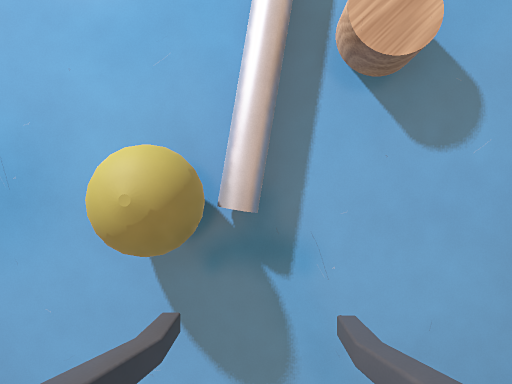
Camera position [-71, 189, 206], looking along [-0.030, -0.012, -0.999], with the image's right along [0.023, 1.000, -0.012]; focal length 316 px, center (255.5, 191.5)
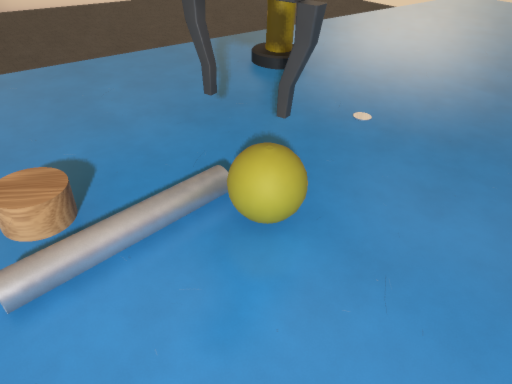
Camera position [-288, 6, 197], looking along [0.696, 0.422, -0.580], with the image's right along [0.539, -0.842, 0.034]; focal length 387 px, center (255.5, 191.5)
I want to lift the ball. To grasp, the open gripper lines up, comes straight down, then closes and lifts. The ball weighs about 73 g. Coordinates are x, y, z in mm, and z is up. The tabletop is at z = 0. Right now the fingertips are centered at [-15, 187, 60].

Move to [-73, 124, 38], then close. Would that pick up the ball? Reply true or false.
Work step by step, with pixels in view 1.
Open fingertips: [72, 200] and [204, 201]
Their height above the table: 38 mm
Way in: clear.
The fingers overlap it by 24 mm from their tips.
Width at the pads: 59 mm
Once gripped, the pads press on it about 10° from head-on.
Weight: about 73 g
Center of mass: [148, 200], 0 mm horizontally from the middle of where it's gripped
The pads can hold that.
Answer: true

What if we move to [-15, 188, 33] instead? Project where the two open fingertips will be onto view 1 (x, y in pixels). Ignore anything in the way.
[194, 303] and [325, 305]
